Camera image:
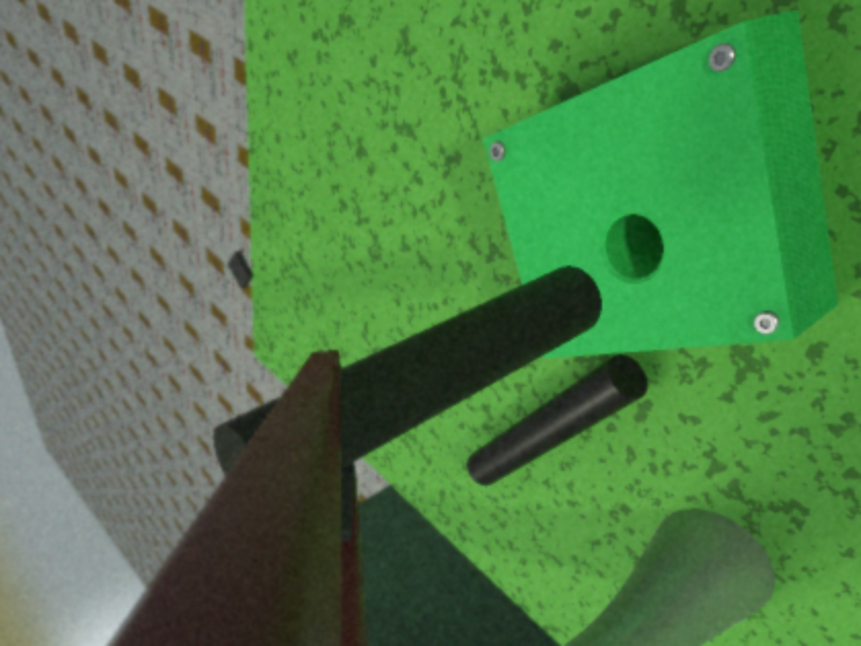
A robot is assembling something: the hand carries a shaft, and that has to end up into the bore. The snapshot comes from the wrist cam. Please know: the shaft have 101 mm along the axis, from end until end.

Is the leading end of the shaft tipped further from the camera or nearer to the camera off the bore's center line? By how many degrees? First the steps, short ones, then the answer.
If it were straight, the shaft would be seen about 40° from end-on
It's seen about 39° from end-on
Its tail end leans 40 - 39 = 1° nearer to the camera, so its leading end points further from the camera
Answer: 1° further
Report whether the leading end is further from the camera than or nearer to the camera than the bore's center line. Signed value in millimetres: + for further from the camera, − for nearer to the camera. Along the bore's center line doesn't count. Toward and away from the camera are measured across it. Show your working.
Leading end at (571, 300), bore at (631, 248)
Gap along the axis ≈ 38.5 mm
Pushed straight in, it lands at (652, 258)
Its miss has a component of 15.5 px nearer to the camera
Scale that way ≈ 3.13 px/mm
Offset = 15.5 / 3.13 = 5.0 mm
Answer: -5.0
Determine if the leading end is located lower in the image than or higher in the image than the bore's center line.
lower
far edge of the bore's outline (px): (606, 261)
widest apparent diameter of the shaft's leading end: 69 px
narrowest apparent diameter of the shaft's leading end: 56 px
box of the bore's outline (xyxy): [603, 215, 661, 279]
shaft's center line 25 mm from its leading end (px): (509, 331)
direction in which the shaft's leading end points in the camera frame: [0.74, -0.42, 0.53]
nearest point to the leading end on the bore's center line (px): (549, 288)
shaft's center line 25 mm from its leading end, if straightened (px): (508, 332)
